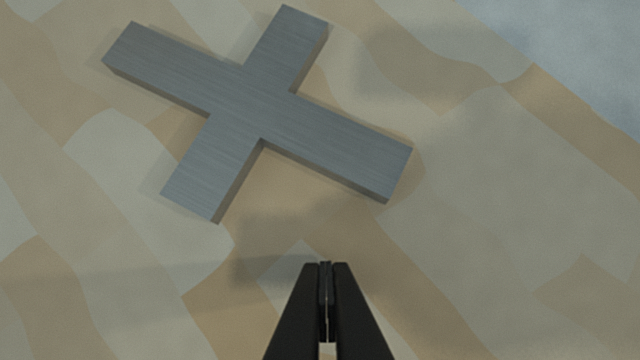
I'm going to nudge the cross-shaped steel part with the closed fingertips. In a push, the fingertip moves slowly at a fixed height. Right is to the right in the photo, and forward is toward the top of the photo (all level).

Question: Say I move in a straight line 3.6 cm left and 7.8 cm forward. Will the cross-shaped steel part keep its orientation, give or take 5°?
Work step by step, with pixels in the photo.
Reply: The push goes from [326, 276] to [243, 93].
In the photo, it goes mostly up.
The center of mass is at [252, 108].
The push's line passes through the center of mass.
Pushing up, through the center of mass, slides it with almost no turn.
Answer: Yes

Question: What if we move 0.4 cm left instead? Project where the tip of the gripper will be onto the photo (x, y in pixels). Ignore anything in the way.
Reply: [314, 276]
